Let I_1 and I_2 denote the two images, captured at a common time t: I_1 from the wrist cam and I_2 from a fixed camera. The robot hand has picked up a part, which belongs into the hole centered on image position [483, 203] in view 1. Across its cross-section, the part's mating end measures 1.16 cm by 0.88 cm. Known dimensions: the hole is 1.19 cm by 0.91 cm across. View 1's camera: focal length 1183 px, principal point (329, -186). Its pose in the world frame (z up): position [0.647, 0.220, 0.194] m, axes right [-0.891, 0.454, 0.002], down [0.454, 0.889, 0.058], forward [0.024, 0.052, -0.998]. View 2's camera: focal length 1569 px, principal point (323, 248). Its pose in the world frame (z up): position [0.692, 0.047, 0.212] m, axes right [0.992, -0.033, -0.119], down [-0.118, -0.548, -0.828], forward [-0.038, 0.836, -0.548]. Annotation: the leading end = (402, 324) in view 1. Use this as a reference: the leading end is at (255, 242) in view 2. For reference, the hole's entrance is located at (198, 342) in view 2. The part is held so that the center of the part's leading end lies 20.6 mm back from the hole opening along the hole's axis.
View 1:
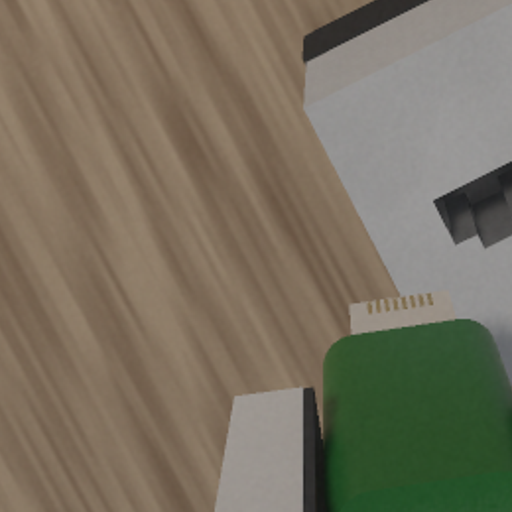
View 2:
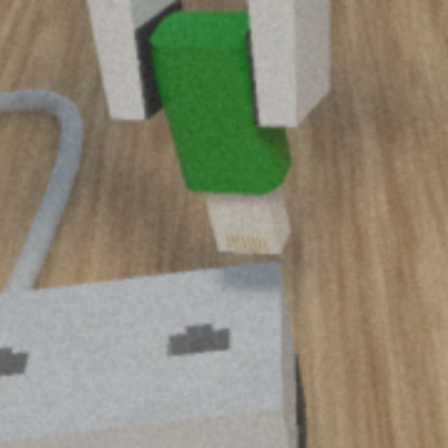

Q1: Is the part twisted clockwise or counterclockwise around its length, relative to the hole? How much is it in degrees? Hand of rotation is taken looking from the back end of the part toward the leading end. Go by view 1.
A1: clockwise, 19°
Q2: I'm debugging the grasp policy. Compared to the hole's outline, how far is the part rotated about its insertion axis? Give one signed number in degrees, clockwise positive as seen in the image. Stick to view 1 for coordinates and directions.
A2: 19°
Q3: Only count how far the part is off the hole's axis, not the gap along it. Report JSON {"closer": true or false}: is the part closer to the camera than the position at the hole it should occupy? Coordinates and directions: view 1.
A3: {"closer": false}
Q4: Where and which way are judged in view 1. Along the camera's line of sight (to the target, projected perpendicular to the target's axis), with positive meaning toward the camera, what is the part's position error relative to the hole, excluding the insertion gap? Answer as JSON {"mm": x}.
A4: {"mm": -3.4}
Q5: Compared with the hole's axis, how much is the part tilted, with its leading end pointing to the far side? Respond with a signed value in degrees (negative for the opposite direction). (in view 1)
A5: +5
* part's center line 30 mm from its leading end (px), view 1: (426, 458)
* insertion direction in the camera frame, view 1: [0.00, -0.06, 1.00]
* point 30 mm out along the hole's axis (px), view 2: (170, 207)
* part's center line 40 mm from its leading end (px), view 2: (209, 51)
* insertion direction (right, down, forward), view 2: [0.12, 0.83, 0.55]
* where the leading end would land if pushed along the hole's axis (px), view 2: (270, 333)
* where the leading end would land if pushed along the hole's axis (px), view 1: (392, 249)
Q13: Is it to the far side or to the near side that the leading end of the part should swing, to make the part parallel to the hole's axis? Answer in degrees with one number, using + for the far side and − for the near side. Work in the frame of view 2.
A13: -4
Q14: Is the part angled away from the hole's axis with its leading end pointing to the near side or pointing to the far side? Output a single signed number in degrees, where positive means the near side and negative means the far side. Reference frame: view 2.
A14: -4
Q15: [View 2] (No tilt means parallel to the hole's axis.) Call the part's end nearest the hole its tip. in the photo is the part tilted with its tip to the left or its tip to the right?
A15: right
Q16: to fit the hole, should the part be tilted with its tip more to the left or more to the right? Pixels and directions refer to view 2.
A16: left
